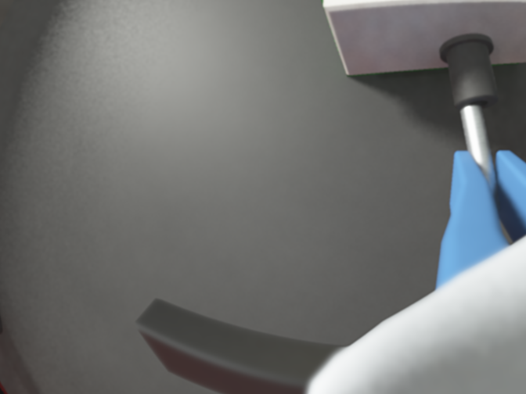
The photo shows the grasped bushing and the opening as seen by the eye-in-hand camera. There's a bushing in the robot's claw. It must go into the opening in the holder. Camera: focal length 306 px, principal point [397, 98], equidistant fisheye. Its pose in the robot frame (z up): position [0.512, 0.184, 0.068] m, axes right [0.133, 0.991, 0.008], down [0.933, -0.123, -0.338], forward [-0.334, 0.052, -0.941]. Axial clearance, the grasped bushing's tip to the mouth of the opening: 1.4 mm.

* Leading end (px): [470, 109]
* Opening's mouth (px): [477, 104]
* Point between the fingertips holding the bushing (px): [480, 179]
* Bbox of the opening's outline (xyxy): [466, 100, 488, 107]
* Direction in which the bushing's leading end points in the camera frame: [-0.12, -0.92, 0.37]
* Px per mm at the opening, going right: 3.5
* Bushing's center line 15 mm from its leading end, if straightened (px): [479, 162]
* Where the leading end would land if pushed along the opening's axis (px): [470, 105]

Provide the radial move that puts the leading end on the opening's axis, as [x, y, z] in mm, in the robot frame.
[0.1, 2.1, 0.1]

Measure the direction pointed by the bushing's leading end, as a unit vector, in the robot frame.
[-1.00, 0.01, -0.04]

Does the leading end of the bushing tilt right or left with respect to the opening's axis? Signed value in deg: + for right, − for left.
-2
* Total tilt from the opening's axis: 3 degrees
